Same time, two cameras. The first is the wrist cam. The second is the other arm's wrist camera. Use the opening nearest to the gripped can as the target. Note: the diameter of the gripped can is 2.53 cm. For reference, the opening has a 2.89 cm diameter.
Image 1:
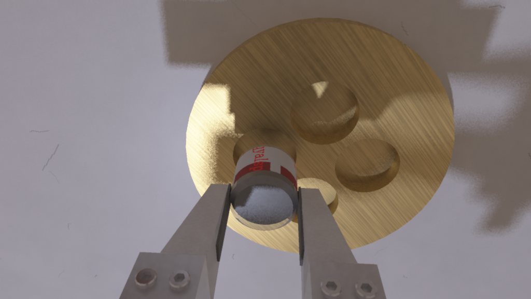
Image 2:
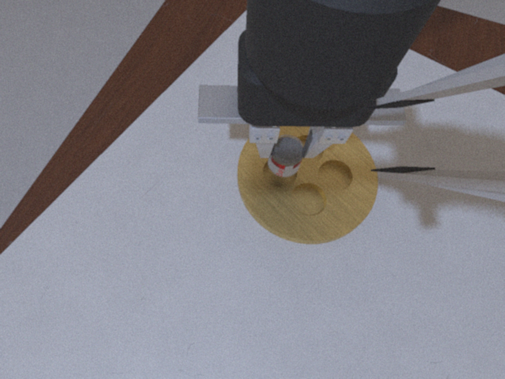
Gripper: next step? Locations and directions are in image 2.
It's lined up and straight, so slide it straight in.
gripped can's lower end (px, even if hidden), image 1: (266, 167)
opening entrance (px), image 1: (264, 156)
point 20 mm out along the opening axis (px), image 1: (262, 182)
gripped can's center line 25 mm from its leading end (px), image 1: (263, 205)
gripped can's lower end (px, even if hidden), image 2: (283, 164)
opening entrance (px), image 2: (280, 171)
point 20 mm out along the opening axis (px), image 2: (283, 159)
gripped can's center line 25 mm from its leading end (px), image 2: (287, 148)
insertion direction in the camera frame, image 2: [-0.05, 0.41, 0.91]
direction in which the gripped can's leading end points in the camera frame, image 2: [-0.06, 0.41, 0.91]
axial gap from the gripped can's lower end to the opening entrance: 10 mm
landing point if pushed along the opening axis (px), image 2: (281, 170)
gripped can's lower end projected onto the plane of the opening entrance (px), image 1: (267, 155)
